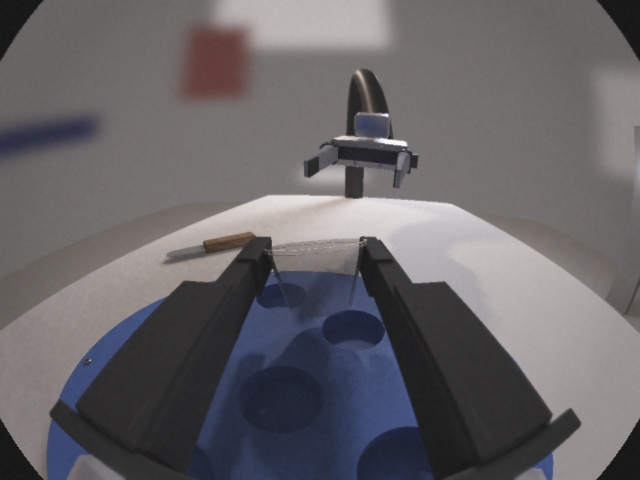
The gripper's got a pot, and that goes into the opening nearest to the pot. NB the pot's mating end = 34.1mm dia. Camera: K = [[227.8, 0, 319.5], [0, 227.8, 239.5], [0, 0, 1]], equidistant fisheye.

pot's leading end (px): (320,304)
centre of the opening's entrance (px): (353,328)
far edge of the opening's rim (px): (352,310)
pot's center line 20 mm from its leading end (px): (317,268)
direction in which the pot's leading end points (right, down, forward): [0.09, 0.99, 0.06]
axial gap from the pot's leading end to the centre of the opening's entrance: 17.2 mm
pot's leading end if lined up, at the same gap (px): (355,304)
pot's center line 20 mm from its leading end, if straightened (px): (320,271)
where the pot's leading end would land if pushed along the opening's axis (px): (320,328)

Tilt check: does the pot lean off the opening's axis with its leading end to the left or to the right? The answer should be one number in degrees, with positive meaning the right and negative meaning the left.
6

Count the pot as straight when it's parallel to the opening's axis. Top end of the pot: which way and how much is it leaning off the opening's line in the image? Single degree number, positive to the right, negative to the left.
-6°

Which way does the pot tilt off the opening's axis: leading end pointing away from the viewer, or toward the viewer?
toward
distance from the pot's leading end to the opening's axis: 18.9 mm
